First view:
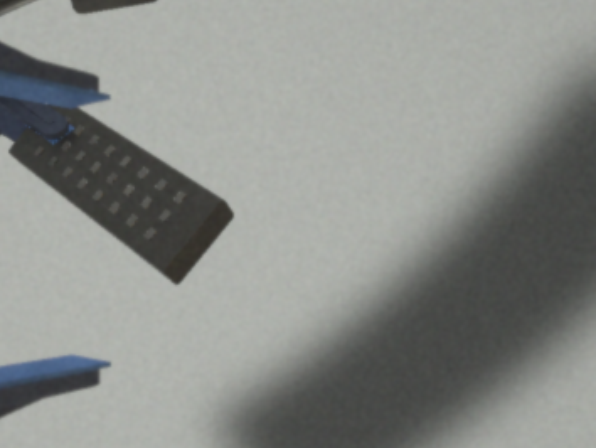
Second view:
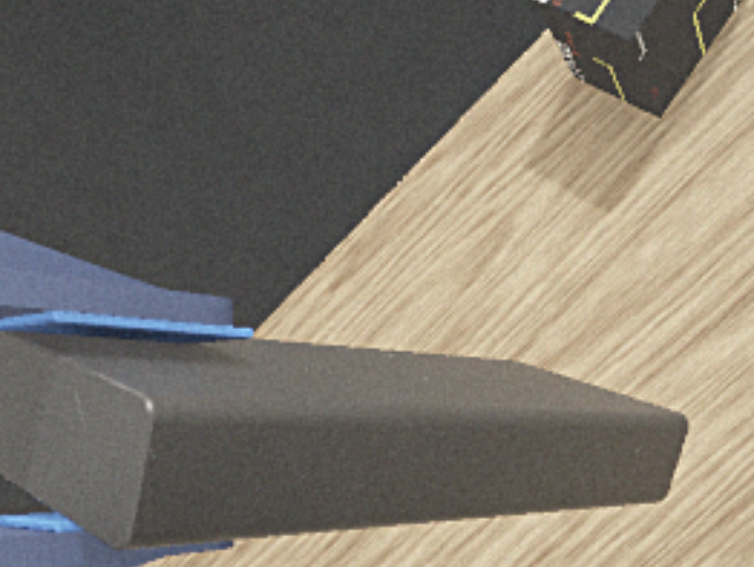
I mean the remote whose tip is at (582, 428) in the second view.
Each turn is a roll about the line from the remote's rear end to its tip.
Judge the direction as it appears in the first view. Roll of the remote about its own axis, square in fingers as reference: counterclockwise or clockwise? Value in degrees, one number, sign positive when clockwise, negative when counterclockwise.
-18
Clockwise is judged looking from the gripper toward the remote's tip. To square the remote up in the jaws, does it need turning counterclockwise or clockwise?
Counterclockwise
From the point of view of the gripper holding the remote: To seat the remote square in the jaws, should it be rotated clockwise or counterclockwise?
Counterclockwise
